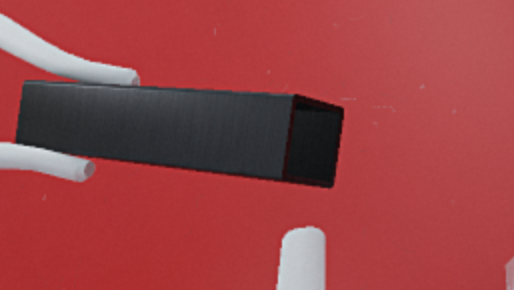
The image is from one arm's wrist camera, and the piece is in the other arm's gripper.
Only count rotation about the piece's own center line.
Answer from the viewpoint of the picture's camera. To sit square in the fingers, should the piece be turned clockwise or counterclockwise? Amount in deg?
26 deg clockwise
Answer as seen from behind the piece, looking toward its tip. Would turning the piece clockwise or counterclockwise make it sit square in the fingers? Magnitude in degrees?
26 deg counterclockwise
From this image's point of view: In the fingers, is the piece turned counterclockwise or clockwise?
Counterclockwise
